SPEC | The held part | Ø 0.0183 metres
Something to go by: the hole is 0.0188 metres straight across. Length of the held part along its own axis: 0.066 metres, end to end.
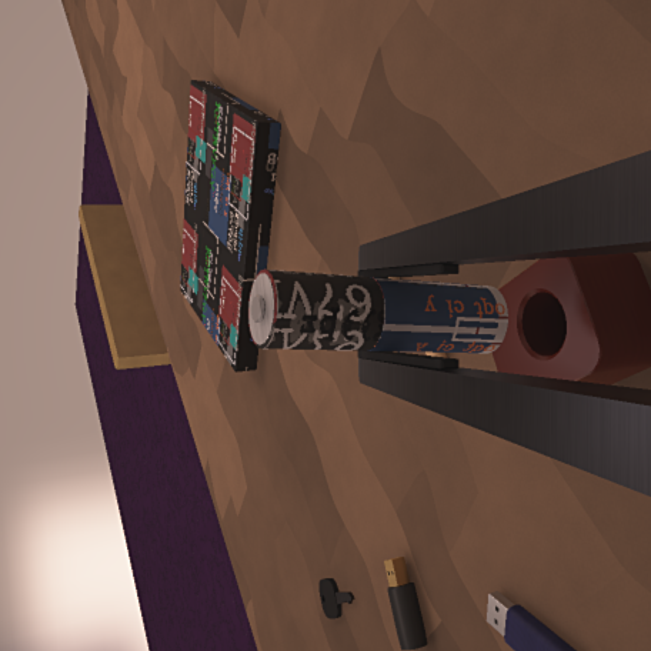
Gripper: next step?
Tilt the held part's tail end 6° toward the bottom of the picture, pivoting on its tip. Move the held part 3 mm toward the bottom of the picture and 4 mm to the far side. Then guide it straight in.
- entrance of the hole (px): (540, 324)
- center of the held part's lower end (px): (487, 319)
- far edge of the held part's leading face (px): (467, 321)
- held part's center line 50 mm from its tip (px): (320, 311)
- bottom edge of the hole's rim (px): (543, 356)
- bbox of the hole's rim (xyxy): [519, 292, 563, 356]
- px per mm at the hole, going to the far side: 2.4
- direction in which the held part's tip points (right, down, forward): [0.88, 0.04, 0.47]
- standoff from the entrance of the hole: 22 mm
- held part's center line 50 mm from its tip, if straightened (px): (321, 334)
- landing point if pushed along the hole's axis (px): (548, 314)
